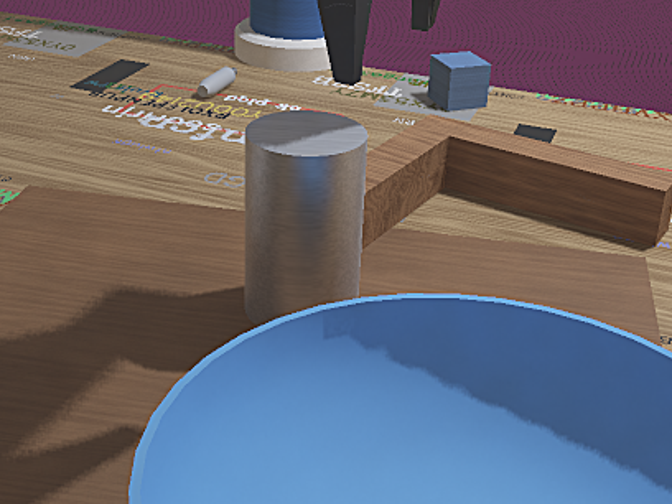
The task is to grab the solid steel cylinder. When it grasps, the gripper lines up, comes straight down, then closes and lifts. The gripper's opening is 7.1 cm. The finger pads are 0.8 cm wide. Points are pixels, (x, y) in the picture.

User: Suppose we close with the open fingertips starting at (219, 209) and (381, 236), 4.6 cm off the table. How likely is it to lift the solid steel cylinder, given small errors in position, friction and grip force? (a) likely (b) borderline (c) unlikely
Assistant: b
